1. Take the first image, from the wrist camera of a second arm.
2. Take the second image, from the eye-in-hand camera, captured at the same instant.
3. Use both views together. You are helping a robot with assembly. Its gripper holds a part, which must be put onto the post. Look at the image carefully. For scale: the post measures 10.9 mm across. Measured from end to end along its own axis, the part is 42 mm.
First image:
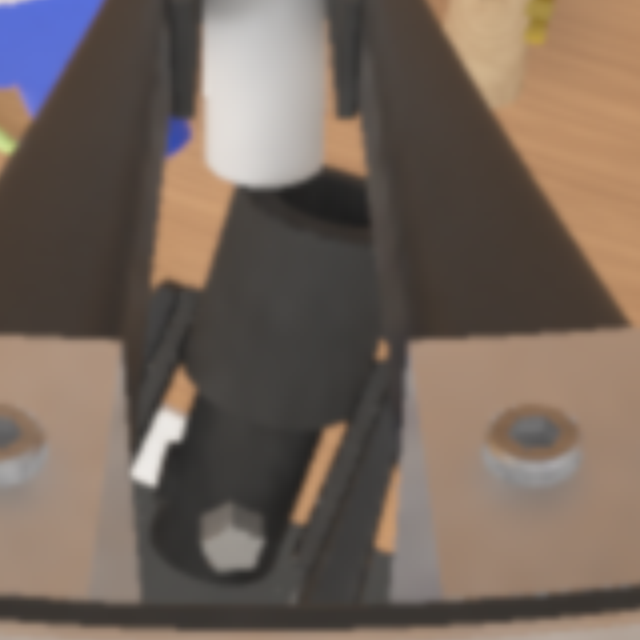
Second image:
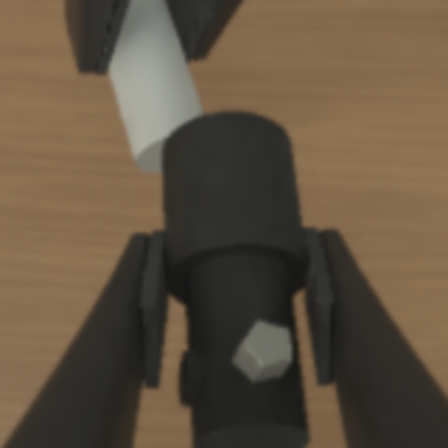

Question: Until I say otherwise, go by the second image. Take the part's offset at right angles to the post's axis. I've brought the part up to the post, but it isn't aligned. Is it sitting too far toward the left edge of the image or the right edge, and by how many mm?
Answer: The right edge, 6.8 mm
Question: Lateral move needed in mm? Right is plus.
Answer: -6.8 mm
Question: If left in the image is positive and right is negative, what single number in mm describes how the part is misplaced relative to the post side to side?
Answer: -6.8 mm
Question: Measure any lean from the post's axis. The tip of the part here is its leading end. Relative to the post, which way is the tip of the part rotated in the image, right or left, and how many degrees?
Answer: Right, 11.7 degrees
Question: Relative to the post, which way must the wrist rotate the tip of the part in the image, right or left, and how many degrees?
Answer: Left, 11.7 degrees
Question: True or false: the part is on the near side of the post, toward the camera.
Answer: True
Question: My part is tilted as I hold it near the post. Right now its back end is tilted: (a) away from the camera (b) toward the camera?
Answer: b
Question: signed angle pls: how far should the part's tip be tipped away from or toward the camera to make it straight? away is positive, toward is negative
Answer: -12.7°
